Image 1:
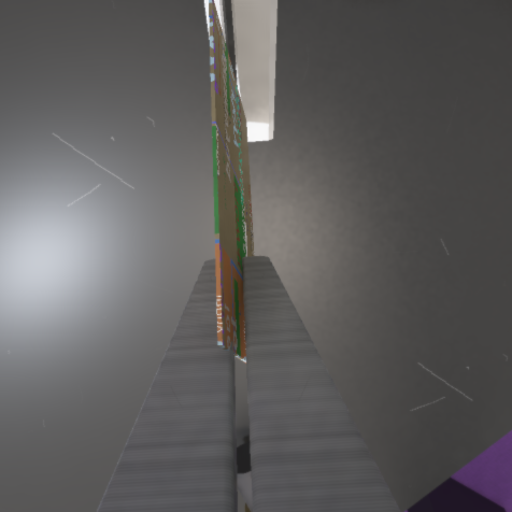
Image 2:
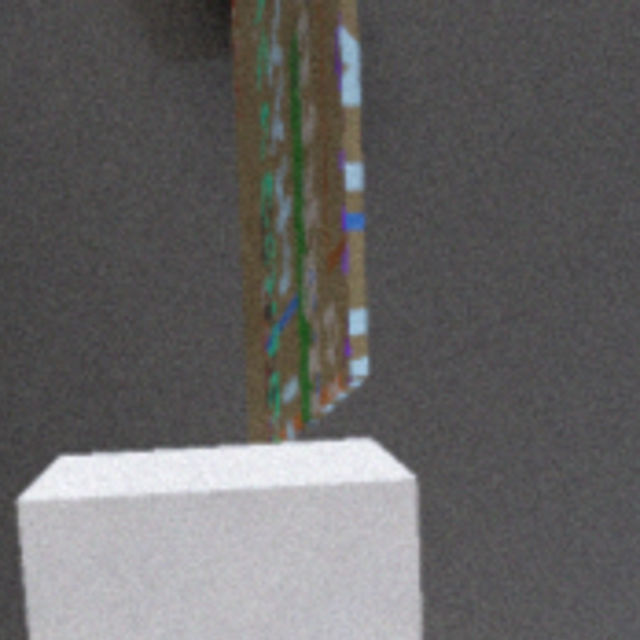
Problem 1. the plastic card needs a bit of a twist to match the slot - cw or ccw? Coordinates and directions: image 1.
cw
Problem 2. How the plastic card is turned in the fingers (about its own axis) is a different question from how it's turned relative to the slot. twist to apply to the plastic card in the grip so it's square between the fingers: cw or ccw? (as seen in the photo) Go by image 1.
cw
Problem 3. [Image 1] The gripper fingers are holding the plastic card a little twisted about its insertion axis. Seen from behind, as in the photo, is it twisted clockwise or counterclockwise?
Counterclockwise
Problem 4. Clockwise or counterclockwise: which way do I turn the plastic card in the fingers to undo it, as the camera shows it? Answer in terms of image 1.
clockwise
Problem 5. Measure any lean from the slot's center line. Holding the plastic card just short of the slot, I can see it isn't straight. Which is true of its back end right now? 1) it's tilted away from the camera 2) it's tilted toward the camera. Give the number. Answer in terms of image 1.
1
